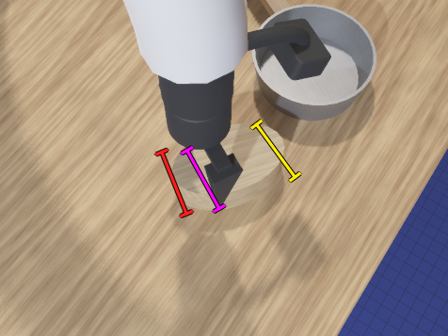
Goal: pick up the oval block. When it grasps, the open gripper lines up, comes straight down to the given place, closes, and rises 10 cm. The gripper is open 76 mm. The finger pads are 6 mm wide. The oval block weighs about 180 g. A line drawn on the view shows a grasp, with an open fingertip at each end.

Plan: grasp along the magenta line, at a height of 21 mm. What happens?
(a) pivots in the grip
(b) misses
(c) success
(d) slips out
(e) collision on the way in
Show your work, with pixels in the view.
Open fingertips: (187, 150) and (219, 208)
Way in: clear.
The fingers overlap it by 20 mm from their tips.
Width at the pads: 67 mm
Once gripped, the pads press on it about 15° from head-on.
Weight: about 180 g
Center of mass: (228, 166), 31 mm horizontally from the middle of where it's gripped
The pads can hold that.
Answer: c
